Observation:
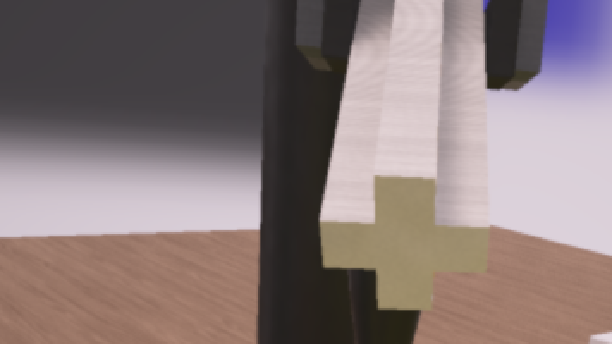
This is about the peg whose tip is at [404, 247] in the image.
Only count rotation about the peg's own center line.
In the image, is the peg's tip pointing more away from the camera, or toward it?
Toward

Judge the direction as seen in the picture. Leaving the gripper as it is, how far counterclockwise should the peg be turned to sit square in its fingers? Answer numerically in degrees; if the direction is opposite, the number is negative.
-4

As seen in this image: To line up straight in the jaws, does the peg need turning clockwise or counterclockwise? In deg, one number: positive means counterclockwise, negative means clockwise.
-4
